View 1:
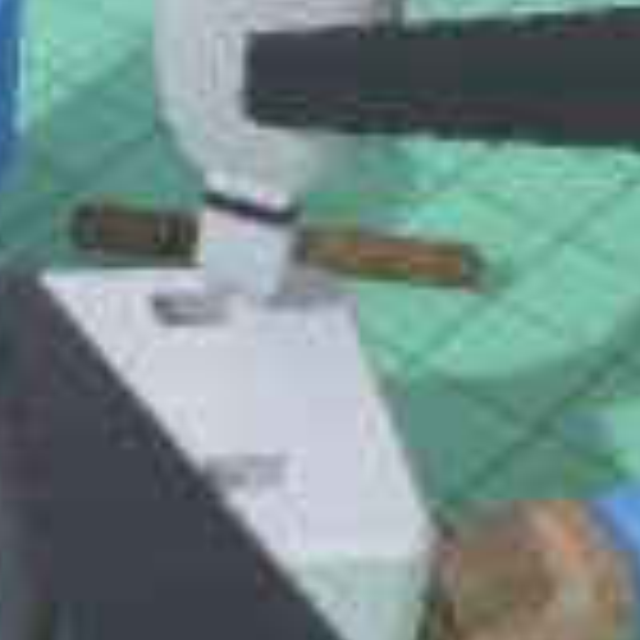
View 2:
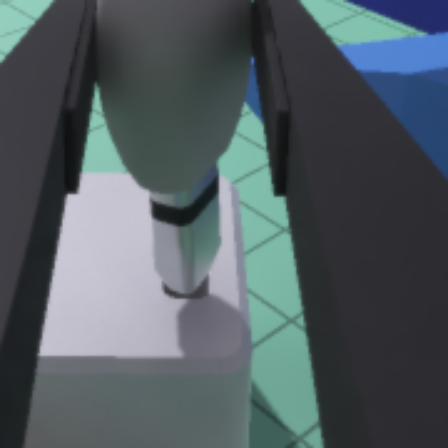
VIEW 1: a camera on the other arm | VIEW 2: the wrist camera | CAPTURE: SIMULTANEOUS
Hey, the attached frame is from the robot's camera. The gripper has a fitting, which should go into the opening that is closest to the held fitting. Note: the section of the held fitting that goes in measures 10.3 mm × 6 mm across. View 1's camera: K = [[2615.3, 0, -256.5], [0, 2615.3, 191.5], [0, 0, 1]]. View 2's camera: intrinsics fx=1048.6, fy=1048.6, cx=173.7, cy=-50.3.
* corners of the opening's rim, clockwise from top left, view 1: (148, 290), (242, 287), (253, 323), (158, 326)
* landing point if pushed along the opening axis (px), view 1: (237, 303)
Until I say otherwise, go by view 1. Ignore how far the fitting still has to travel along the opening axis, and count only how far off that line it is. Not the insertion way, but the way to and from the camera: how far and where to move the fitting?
1.5 mm closer to the camera
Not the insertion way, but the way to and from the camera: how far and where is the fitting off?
1.5 mm too far from the camera
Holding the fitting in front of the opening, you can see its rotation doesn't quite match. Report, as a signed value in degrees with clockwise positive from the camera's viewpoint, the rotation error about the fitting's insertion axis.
+29 degrees
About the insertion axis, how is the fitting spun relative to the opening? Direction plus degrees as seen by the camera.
CW 29°
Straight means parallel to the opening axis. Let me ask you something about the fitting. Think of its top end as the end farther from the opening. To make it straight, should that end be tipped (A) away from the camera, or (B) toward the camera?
A
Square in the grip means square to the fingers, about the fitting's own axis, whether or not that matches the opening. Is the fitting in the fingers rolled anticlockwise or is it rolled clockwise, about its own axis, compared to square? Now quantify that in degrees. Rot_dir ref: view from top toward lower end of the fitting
clockwise, 29°
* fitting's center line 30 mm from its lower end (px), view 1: (271, 71)
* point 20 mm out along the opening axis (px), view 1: (218, 162)
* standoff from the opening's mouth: 2.5 mm
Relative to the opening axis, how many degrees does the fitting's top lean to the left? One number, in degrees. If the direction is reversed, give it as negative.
-1
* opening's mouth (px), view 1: (200, 306)
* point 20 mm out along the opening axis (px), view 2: (188, 147)
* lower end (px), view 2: (189, 277)
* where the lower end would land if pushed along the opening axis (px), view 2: (189, 292)
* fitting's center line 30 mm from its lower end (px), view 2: (179, 78)
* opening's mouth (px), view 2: (186, 271)
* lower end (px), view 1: (240, 285)
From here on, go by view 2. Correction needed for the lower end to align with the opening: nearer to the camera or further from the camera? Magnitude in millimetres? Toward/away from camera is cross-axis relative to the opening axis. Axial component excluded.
further, 4.3 mm
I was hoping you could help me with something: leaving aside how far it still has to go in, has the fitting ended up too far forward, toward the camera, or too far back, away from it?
forward
